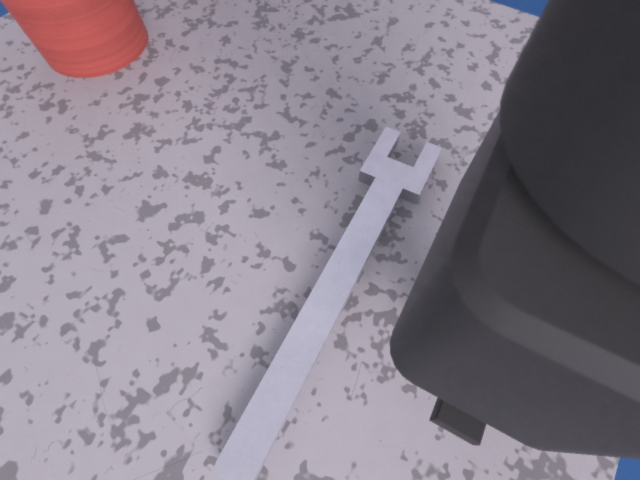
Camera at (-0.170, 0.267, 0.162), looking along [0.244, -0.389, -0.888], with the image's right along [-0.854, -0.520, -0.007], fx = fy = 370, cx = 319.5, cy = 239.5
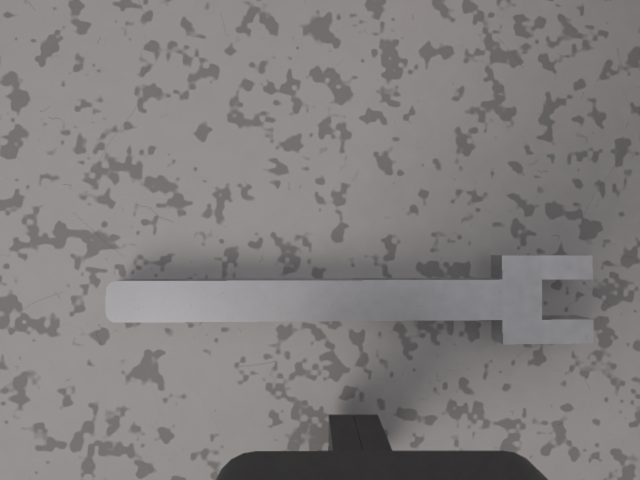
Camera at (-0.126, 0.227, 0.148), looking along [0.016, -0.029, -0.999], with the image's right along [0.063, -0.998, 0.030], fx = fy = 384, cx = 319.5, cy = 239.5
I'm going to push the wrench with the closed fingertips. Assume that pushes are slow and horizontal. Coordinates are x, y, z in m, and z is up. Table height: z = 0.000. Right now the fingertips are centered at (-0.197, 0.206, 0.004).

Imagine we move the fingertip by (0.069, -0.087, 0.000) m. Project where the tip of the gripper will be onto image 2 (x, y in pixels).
(588, 270)

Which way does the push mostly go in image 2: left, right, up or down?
right

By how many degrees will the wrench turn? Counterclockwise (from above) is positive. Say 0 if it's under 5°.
20
